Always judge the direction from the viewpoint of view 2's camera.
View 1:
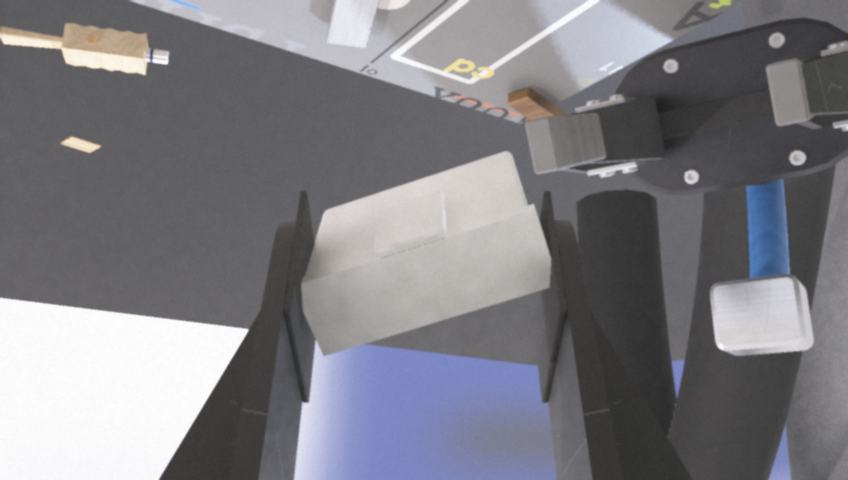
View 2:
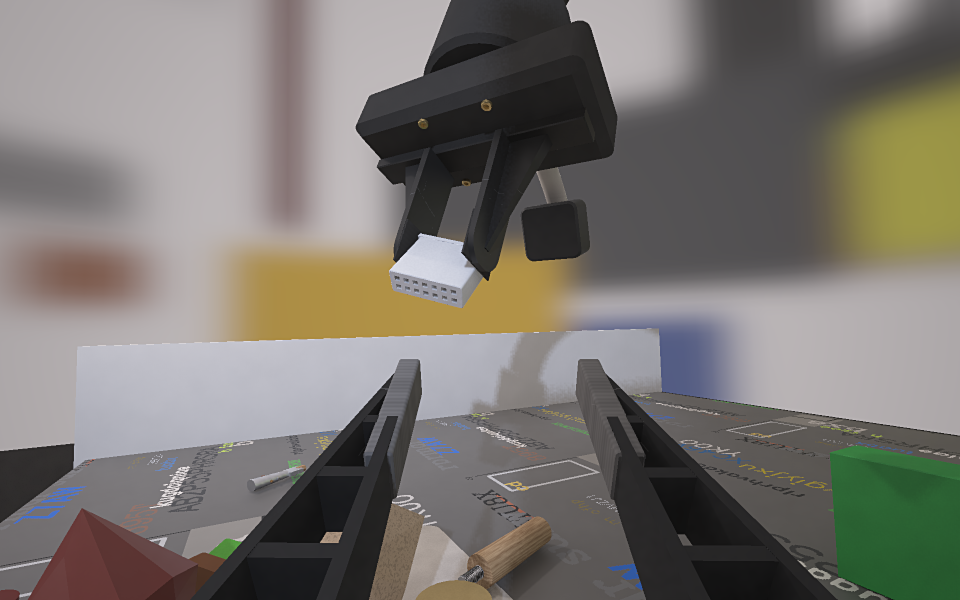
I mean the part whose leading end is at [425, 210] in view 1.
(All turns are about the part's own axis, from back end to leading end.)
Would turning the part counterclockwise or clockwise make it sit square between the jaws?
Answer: Counterclockwise
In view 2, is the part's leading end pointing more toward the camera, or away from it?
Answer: Toward
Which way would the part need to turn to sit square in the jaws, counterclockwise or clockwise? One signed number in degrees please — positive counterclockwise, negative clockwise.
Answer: +19
